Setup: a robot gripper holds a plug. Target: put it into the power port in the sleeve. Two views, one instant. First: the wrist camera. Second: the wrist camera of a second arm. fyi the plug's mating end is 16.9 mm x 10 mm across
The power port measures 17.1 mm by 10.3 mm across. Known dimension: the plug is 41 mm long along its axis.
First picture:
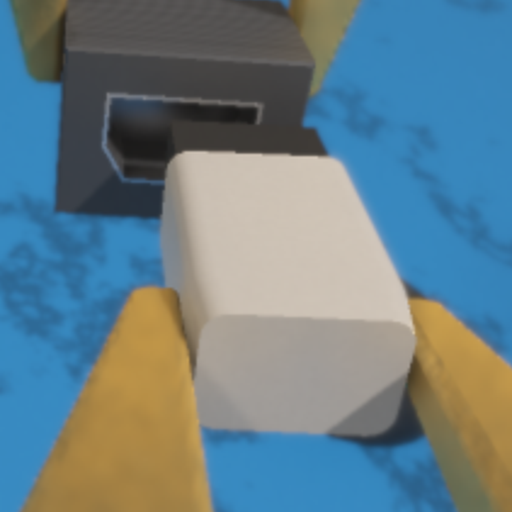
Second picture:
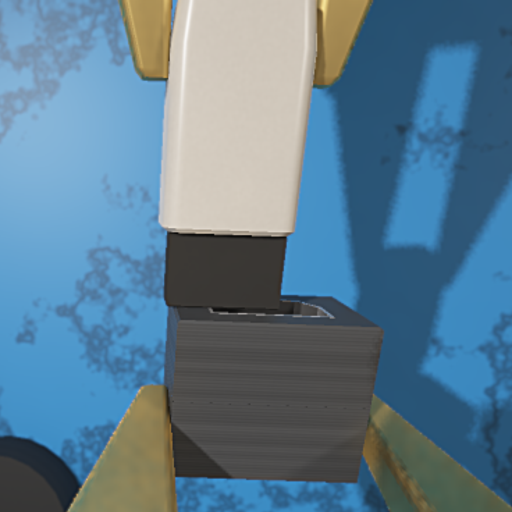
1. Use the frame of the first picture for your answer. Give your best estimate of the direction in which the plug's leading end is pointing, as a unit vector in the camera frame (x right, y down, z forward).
[0.03, -0.50, 0.87]
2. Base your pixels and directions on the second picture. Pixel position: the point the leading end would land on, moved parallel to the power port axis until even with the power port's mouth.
[217, 302]
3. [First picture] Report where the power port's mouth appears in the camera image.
[179, 142]
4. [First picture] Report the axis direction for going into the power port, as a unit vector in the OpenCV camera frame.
[0.03, -0.50, 0.87]
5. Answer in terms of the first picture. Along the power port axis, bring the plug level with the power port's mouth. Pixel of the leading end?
[236, 161]
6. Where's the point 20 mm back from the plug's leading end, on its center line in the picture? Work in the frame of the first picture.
[262, 249]
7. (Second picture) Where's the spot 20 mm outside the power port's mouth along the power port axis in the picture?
[279, 169]
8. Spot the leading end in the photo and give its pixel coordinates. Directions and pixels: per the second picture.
[217, 301]
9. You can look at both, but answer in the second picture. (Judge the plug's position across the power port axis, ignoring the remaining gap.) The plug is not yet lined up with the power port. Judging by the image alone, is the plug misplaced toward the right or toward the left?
Toward the left
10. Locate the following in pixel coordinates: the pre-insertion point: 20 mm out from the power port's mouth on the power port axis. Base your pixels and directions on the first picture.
[195, 227]
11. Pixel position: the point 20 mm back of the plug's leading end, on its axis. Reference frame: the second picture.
[228, 166]
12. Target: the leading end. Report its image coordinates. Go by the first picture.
[237, 161]
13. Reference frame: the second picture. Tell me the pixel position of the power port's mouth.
[264, 306]
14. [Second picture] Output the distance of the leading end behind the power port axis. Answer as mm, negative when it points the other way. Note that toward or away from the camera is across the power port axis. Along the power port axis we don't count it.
0.5
